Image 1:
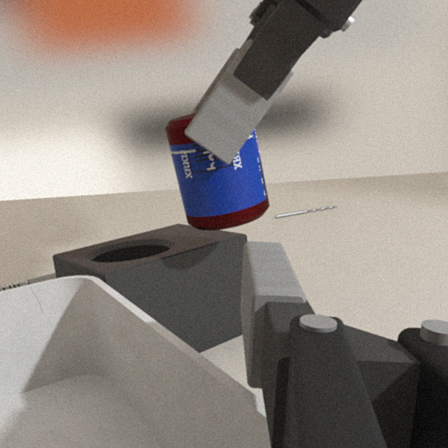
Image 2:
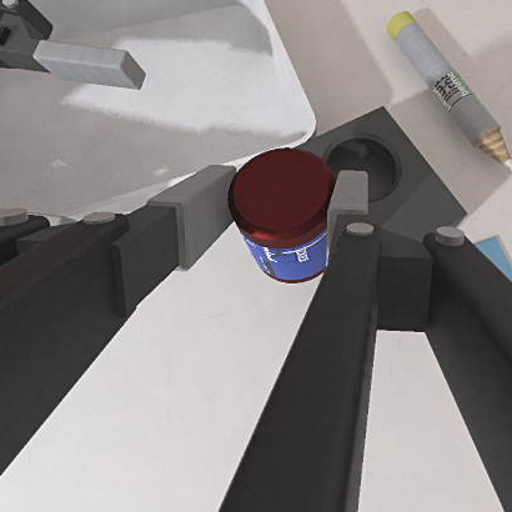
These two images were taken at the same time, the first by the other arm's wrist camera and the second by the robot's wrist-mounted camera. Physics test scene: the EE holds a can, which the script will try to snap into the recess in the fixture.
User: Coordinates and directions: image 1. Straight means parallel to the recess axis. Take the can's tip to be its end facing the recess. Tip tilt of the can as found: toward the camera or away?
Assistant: As found, the tip is tilted 3.6° away from the camera.
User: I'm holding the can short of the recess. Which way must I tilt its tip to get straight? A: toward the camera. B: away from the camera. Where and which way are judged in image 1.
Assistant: A
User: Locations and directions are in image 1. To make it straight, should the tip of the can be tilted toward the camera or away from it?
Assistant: The tip should be tilted 3.6° toward the camera.
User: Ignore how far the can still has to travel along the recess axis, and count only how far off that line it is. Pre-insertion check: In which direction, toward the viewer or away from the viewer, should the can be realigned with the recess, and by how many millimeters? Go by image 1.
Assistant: Away from the viewer, 23.8 mm
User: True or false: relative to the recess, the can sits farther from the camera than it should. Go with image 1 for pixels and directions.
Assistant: False
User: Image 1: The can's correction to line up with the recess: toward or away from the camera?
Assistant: Away
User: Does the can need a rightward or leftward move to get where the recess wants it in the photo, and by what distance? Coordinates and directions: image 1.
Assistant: Leftward, 38.0 mm
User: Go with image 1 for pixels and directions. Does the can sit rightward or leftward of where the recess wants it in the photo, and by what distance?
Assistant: Rightward, 38.0 mm
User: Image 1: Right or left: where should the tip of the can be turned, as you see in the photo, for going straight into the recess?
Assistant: left
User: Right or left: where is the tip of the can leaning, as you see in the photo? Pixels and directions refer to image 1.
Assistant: right
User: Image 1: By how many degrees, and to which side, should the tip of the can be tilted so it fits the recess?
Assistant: 6.0° to the left
